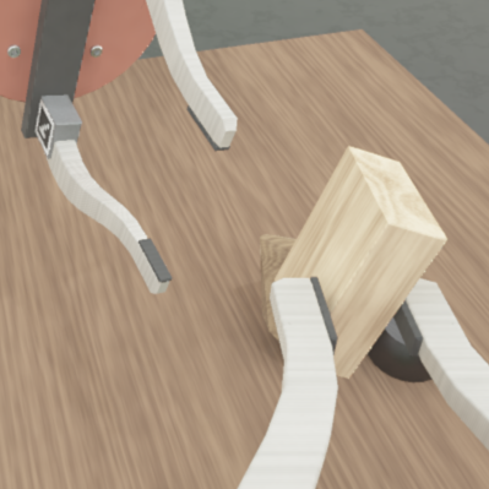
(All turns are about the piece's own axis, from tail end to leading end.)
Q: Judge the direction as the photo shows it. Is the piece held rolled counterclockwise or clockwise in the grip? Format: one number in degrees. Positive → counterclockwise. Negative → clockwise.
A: -17.8
